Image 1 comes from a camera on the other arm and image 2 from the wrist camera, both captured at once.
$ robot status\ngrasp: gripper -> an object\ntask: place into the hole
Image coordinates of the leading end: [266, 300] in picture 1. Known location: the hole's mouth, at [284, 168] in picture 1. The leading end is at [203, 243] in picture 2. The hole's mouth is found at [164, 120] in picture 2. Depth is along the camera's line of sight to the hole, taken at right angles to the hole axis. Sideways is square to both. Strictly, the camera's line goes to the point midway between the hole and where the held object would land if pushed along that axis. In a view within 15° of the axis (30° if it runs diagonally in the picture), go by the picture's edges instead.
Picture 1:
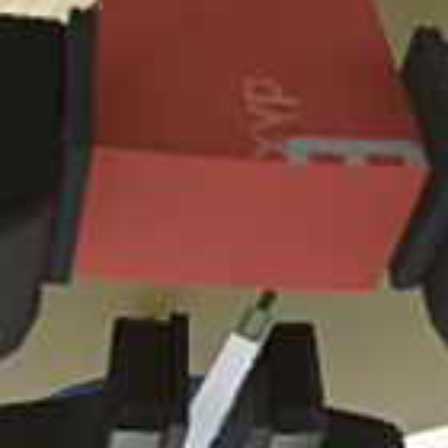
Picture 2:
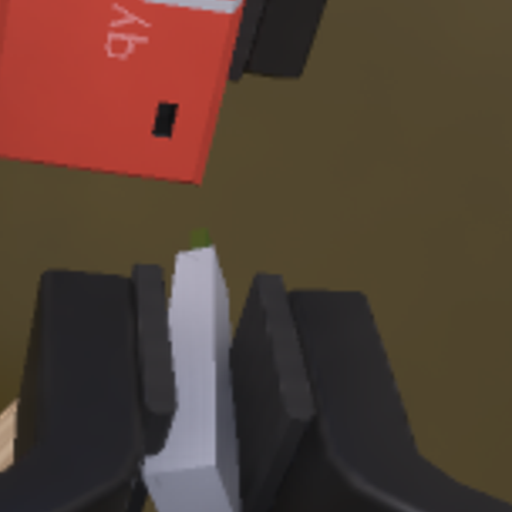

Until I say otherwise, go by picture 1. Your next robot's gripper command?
Swing the object's back end 4.1° right and 2.8° to the far side, pivoting on its leading end. Twist it 26.7° clockwise, as seen from its back end. Shift the object 2.6 mm left and 1.1 mm to the near side. Then slide it straight in.
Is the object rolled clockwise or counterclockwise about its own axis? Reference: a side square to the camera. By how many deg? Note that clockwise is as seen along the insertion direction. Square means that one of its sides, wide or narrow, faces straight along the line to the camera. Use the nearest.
Hard to tell from this view: somewhere between 2.0° clockwise and 28.0° counterclockwise. A closer look or another angle would help.
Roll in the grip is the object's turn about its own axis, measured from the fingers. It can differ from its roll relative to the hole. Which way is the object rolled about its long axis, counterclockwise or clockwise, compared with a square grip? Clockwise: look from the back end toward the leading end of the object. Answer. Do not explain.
counterclockwise
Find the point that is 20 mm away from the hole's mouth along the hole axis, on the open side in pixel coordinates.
[241, 297]
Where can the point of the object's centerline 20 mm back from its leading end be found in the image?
[215, 398]
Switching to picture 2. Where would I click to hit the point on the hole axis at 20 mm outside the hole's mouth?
[172, 233]
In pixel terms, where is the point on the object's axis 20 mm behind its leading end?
[198, 397]
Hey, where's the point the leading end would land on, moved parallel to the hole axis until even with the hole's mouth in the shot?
[190, 125]
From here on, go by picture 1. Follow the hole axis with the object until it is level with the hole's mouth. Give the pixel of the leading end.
[313, 168]
